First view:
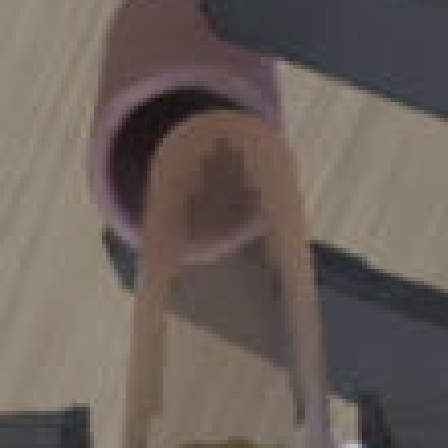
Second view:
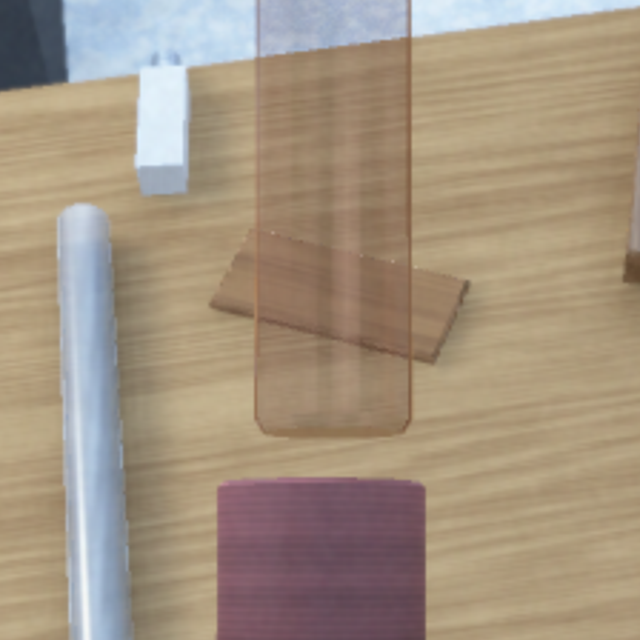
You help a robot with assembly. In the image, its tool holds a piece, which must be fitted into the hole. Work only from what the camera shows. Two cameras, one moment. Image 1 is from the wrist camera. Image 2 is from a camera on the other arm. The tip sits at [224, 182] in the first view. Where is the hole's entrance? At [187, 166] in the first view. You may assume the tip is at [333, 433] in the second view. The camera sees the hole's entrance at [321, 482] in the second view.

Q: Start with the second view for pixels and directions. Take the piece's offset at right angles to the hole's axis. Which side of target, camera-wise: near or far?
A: Near.
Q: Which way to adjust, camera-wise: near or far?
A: Far.
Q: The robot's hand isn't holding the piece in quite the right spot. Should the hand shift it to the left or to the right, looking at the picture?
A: It should shift it to the left.
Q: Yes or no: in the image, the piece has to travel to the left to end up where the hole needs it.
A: Yes
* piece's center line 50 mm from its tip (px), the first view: [227, 406]
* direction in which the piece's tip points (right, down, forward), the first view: [0.01, -0.23, 0.97]
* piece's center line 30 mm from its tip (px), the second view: [333, 50]
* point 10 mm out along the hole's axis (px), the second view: [322, 355]
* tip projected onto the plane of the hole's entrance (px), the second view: [333, 481]
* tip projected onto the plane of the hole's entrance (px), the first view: [223, 169]
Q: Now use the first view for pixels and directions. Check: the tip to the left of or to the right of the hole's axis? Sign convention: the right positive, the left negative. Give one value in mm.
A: +2.9
